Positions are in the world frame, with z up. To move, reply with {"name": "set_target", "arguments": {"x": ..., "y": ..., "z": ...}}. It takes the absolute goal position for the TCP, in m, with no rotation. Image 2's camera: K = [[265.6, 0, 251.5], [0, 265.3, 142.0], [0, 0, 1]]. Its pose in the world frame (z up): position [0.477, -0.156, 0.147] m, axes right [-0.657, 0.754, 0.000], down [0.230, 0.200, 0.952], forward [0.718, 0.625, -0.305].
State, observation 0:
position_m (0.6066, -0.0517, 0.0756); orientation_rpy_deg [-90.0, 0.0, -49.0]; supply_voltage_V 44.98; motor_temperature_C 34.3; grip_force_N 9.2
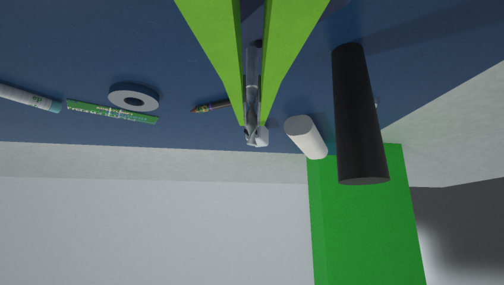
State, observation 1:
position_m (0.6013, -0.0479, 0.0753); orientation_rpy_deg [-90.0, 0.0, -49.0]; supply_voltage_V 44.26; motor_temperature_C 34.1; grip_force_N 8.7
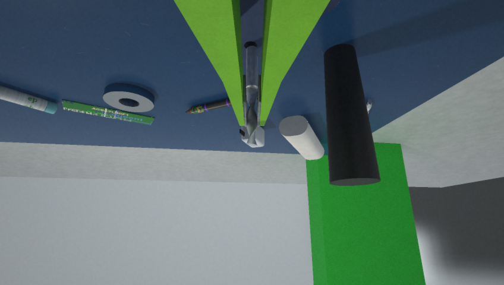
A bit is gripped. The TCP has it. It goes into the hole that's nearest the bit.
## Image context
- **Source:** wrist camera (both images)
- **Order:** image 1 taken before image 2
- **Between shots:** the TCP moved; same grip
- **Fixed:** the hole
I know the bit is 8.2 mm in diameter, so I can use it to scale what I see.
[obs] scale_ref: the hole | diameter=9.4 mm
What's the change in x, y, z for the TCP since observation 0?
(-0.0053, 0.0038, -0.0003)
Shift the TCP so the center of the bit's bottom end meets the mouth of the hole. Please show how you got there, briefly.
Now at (0.6013, -0.0479, 0.0753)
Move by (0.0002, -0.0012, -0.0022)
x: 0.6013 + 0.0002 = 0.6015
y: -0.0479 - 0.0012 = -0.0491
z: 0.0753 - 0.0022 = 0.0731
So: {"name": "set_target", "arguments": {"x": 0.6015, "y": -0.0491, "z": 0.0731}}
